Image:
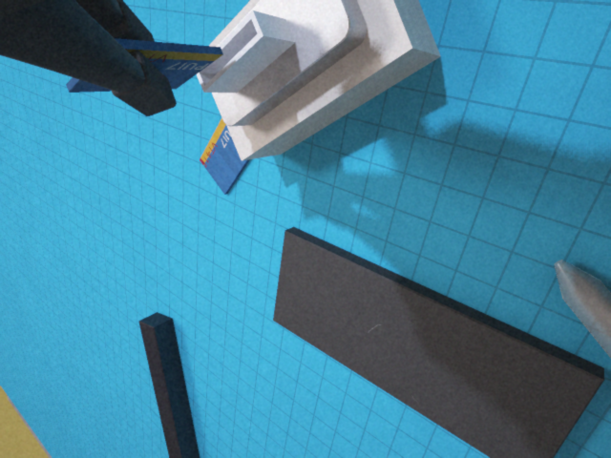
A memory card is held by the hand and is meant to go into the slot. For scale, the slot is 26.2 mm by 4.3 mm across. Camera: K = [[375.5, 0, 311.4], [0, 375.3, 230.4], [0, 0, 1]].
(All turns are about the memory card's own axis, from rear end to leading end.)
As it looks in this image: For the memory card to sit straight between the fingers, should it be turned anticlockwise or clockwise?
Anticlockwise
